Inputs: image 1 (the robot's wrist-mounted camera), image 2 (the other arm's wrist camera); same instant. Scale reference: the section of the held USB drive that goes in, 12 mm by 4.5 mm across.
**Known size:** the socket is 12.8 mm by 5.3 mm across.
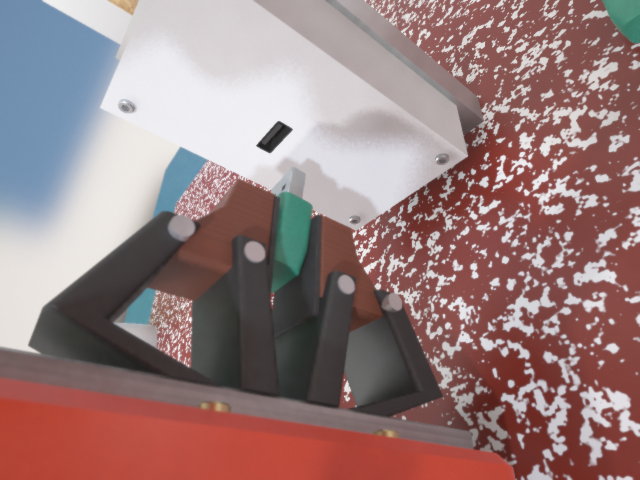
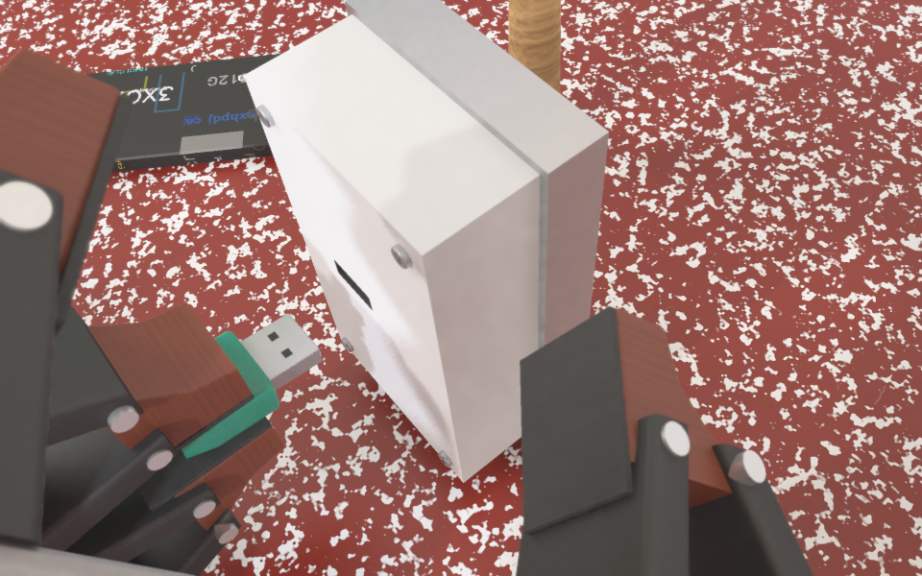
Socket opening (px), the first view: [274, 137]
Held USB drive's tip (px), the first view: [288, 181]
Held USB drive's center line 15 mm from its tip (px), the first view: [280, 222]
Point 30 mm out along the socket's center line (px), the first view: [264, 220]
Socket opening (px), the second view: [353, 284]
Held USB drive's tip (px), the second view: [305, 336]
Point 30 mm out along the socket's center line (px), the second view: [227, 369]
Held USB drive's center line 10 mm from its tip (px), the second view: [263, 362]
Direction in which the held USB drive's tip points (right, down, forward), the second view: [0.78, -0.50, 0.37]
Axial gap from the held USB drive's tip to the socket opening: 13.3 mm
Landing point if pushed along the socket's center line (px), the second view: [357, 300]
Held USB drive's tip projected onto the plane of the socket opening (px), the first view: [291, 147]
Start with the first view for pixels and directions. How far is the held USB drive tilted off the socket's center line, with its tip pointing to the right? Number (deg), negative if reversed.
5
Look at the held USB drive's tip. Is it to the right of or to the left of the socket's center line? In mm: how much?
5.4 mm right
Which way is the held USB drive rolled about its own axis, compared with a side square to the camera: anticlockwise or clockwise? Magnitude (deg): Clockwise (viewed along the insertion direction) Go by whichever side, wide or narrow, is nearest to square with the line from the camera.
24 deg clockwise
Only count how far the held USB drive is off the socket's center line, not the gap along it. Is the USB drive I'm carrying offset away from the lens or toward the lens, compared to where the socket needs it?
It's offset away from the lens.
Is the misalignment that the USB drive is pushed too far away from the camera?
Yes
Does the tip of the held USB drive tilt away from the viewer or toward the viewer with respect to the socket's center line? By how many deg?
3 deg away
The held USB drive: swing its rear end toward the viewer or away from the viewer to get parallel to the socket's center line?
Away
